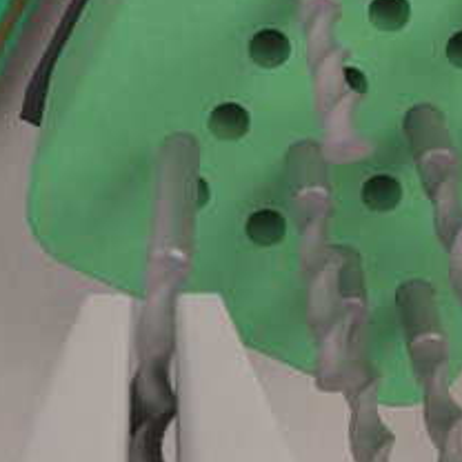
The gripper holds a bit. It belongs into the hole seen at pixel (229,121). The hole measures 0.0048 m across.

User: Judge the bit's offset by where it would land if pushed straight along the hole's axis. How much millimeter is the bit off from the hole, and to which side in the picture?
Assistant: 5.6 mm to the left

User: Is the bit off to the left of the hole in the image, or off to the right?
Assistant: It's off to the left.

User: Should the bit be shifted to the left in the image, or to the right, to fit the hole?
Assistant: It should be shifted to the right.

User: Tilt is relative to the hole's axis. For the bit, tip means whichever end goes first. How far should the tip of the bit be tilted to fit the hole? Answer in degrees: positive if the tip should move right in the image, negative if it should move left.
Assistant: -2°

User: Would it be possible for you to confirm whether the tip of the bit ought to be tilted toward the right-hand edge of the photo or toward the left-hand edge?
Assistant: It ought to be tilted toward the left-hand edge.
